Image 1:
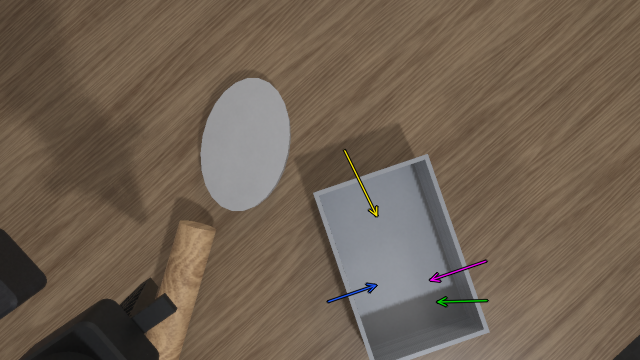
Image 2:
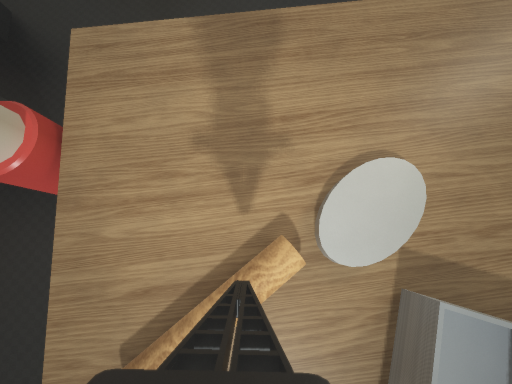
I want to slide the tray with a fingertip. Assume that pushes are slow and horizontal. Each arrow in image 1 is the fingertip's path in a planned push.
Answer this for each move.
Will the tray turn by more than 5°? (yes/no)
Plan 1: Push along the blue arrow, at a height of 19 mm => yes
